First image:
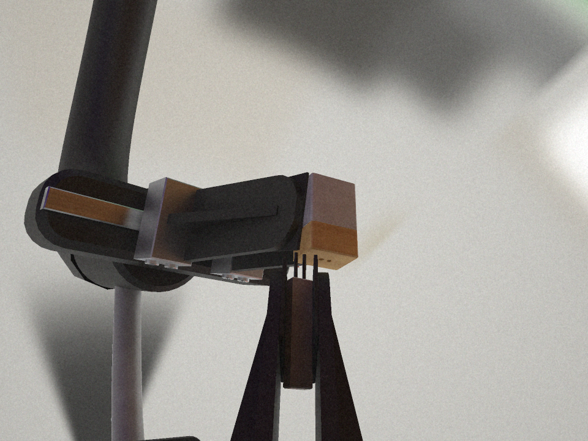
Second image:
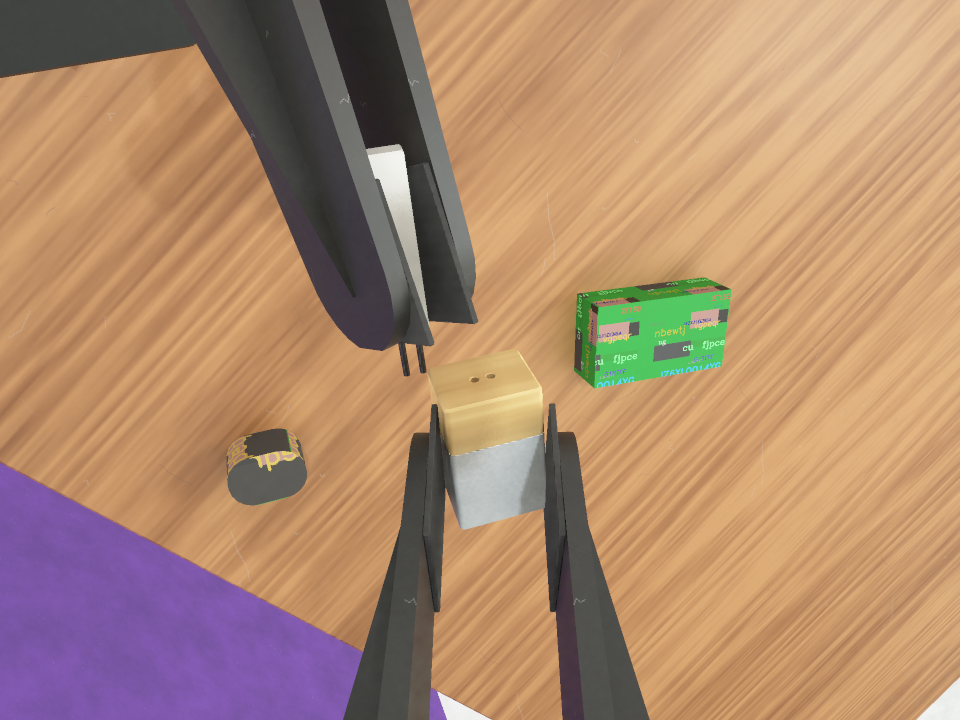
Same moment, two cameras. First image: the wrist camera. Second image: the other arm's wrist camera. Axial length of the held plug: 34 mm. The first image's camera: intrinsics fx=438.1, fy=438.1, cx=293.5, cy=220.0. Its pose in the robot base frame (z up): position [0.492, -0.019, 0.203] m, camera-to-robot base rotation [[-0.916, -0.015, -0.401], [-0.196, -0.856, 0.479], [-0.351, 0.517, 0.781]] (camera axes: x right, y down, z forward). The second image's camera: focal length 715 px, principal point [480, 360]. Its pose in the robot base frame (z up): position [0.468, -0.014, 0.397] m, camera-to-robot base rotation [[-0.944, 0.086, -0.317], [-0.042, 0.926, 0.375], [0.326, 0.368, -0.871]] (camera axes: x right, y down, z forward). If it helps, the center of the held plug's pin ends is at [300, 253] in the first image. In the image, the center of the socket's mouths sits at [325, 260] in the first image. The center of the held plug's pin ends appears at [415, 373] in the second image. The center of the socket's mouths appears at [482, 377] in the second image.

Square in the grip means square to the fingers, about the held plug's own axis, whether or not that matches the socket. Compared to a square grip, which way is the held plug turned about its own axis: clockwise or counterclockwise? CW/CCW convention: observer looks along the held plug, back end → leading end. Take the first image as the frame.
clockwise
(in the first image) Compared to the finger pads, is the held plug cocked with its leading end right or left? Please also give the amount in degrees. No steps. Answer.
0°
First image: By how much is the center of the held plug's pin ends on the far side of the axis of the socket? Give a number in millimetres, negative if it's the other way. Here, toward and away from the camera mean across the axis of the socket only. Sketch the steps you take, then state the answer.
The first image: leading end at [300, 253], socket at [325, 260]
The second image: leading end at [415, 373], socket at [482, 377]
Let g be the gap along the axis, d the offset away from the first image's camera, and s the offset to the right in the first image
s ≈ -6.9 mm
In the first image it looks -1.7 mm out along the axis: 0.94 g + 0.35 d + 0.01 s = -1.7
In the second image it looks 1.7 mm out along the axis: 0.83 g - 0.43 d + 0.36 s = 1.7
Solving: g = 1.1 mm, d = -7.6 mm
Final answer: -7.6
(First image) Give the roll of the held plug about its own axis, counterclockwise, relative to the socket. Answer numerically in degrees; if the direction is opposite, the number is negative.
-4
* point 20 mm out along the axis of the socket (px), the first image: [325, 330]
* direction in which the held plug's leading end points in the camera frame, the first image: [0.02, -0.90, 0.44]
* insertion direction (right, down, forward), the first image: [0.02, -0.90, 0.44]
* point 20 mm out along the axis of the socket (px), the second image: [469, 256]
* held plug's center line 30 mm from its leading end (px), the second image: [383, 182]
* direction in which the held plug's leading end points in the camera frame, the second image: [0.09, 0.84, 0.54]
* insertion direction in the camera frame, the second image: [0.09, 0.84, 0.54]
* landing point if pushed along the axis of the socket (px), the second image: [416, 379]
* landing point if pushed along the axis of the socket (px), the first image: [300, 250]
